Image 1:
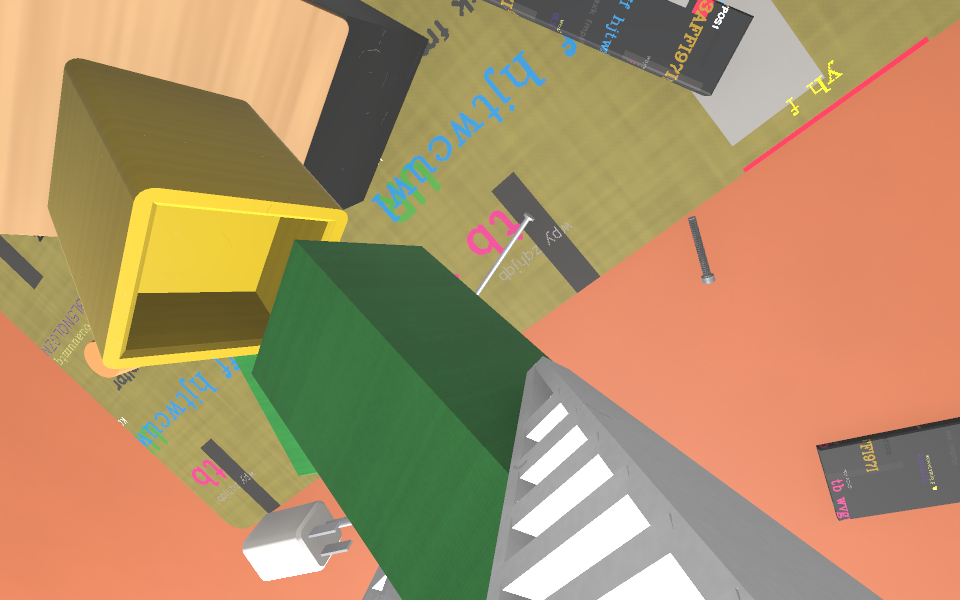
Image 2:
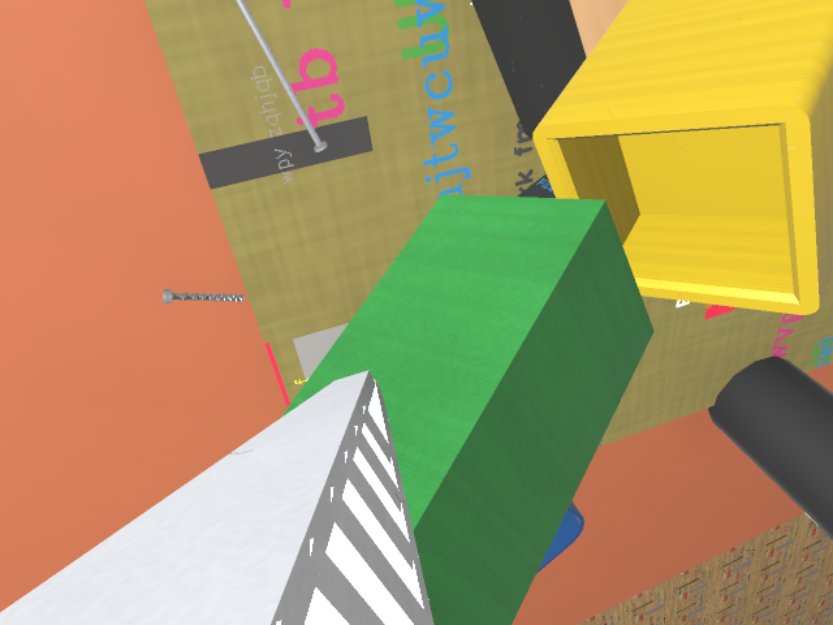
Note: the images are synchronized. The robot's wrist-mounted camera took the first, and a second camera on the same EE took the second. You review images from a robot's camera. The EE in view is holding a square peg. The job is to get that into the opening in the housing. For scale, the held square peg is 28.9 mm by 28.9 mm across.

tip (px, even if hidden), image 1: (338, 302)
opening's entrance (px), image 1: (234, 285)
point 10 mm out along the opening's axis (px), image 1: (255, 320)
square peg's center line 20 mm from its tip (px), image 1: (394, 366)
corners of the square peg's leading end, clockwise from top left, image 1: (295, 242), (412, 247), (369, 347), (256, 363)
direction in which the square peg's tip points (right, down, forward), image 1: [-0.65, -0.57, 0.50]
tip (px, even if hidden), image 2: (550, 256)
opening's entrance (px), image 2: (671, 220)
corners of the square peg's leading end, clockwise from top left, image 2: (454, 194), (603, 199), (648, 319), (514, 296)
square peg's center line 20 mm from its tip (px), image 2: (492, 354)
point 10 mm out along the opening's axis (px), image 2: (646, 269)
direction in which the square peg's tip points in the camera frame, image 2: [0.52, -0.77, 0.36]
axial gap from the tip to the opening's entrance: 7.8 mm
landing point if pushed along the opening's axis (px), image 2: (570, 223)
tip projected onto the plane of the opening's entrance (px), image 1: (320, 279)
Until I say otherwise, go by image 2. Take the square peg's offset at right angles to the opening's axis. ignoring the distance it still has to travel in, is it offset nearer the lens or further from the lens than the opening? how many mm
further from the lens, 10.9 mm
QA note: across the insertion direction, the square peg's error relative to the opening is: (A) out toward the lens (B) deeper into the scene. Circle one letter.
B
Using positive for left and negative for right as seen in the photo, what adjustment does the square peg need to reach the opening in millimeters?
-13.3 mm
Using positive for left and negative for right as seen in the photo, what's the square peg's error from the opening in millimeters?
+13.3 mm
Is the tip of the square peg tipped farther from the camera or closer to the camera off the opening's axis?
closer
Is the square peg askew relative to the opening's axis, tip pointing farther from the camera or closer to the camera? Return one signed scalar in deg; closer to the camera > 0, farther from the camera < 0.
3.5
